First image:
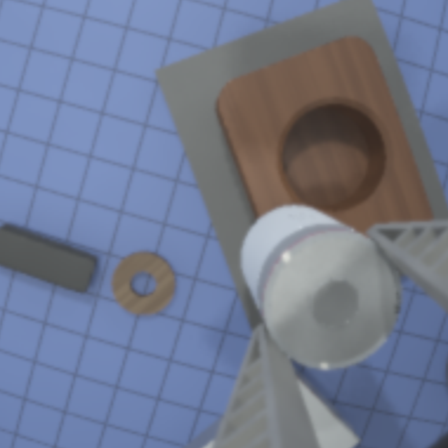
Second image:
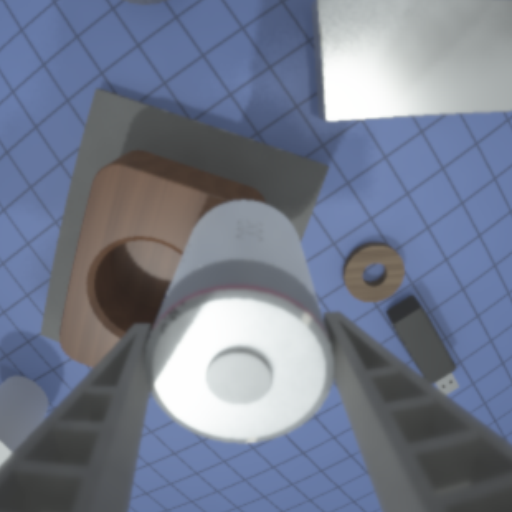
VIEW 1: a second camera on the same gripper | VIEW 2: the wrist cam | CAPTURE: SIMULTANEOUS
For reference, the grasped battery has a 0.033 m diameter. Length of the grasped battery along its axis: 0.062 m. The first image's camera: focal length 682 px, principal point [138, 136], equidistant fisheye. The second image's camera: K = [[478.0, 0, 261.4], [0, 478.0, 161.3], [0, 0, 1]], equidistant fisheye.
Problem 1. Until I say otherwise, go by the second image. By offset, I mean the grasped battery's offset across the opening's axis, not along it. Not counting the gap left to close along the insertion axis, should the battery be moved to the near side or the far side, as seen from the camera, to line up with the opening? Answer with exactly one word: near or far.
far

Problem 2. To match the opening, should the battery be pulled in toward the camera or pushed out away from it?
Pushed out

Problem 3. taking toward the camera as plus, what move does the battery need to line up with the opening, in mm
-23.6 mm

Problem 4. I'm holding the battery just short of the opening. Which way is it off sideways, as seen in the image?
Right.
